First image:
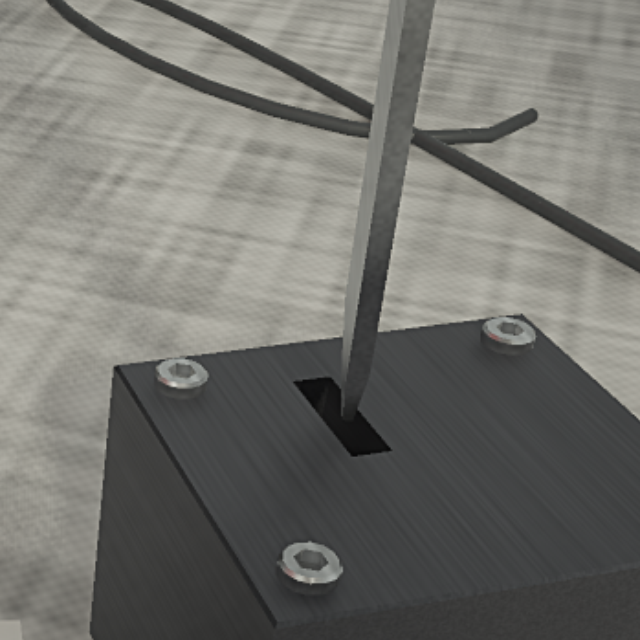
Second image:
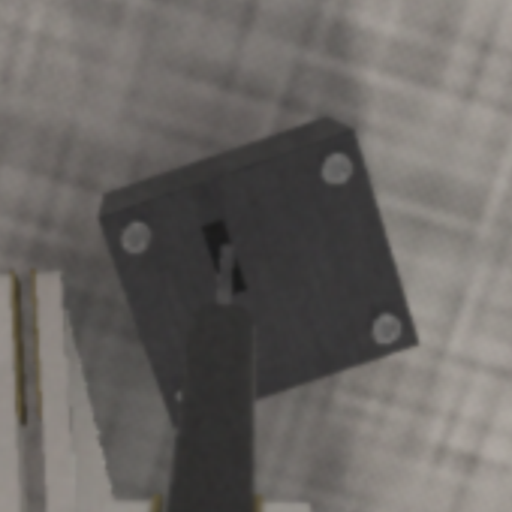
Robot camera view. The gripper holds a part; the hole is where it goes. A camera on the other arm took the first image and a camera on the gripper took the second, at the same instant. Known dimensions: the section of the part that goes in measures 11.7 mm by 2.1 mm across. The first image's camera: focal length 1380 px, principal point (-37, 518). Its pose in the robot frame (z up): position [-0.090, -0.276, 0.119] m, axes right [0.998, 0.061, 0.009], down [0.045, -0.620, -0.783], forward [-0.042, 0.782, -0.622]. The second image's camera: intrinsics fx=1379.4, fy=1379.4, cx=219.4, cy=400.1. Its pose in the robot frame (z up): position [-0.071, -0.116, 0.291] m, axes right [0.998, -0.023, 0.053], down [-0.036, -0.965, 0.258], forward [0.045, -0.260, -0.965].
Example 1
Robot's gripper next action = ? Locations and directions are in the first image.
Swing the part's rear end 2.3° right and 9.3° away from the camera, pivoting on its leading end. Twist it 23.9° counterclockwise, as seen from its rear end. Then slide it straight in.
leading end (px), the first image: (346, 398)
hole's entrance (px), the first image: (340, 415)
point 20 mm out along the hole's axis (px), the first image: (379, 237)
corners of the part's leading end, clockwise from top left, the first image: (341, 376), (351, 376), (352, 420), (342, 420)
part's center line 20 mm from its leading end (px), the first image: (373, 232)
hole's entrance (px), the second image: (224, 258)
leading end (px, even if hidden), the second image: (225, 263)
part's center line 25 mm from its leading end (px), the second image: (222, 309)
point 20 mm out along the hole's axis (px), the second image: (230, 277)
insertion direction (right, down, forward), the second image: [-0.05, -0.26, 0.96]
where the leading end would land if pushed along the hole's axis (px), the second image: (224, 260)
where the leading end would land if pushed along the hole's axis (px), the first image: (342, 417)
